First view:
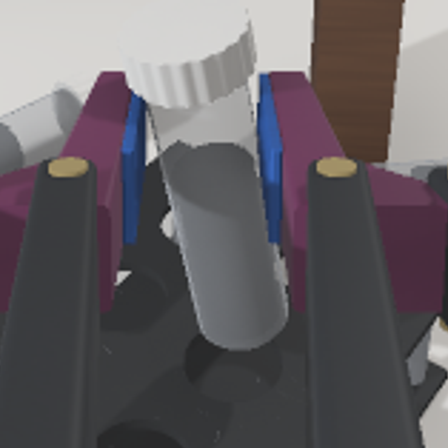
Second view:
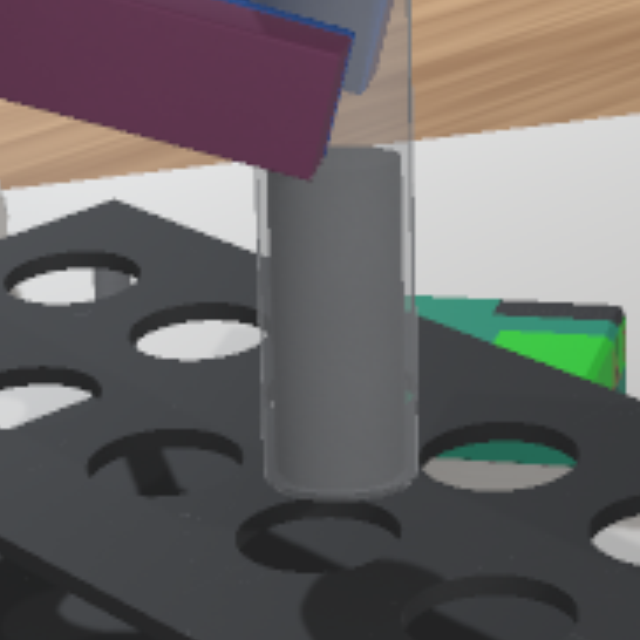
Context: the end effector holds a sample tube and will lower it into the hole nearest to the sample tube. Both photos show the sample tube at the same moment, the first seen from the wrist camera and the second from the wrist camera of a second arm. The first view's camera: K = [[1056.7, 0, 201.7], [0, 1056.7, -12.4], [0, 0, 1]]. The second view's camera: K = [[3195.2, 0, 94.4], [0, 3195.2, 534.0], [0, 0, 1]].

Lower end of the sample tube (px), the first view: (244,317)
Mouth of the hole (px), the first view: (233,361)
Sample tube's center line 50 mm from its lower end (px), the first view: (195,85)
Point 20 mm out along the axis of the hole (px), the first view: (234,277)
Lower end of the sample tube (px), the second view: (341,481)
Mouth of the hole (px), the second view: (318,534)
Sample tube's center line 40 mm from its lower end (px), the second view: (332,94)
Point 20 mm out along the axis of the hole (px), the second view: (307,359)
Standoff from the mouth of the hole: 7.3 mm
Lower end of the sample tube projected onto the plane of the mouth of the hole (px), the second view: (344,544)
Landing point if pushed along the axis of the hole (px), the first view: (243,346)
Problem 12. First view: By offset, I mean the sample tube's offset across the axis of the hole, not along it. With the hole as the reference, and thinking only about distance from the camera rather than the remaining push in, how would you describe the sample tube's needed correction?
Closer to the camera
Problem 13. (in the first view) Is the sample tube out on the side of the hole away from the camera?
Yes
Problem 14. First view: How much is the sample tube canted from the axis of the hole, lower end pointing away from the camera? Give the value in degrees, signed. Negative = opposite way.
0.9
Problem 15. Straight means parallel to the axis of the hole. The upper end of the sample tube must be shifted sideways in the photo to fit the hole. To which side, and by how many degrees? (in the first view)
Right, 9.6°
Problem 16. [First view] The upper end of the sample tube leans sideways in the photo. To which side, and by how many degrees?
Left, 9.6°
